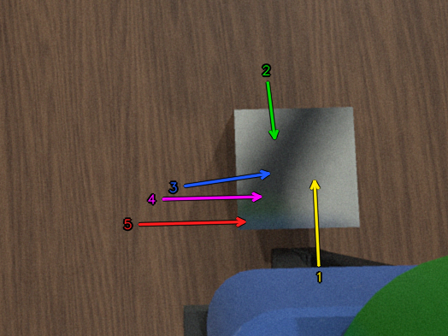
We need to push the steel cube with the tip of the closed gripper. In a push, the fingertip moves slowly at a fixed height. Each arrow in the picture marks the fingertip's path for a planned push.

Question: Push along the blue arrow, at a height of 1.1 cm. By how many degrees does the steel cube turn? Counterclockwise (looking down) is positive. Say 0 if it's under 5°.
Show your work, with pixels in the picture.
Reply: The push goes from (185, 185) to (268, 173).
In the picture, it goes mostly right.
The center of mass is at (284, 170). Projected to the push's height, it's at (279, 171).
The push's line passes through the center of mass.
Pushing right, through the center of mass, slides it with almost no turn.
Answer: 0
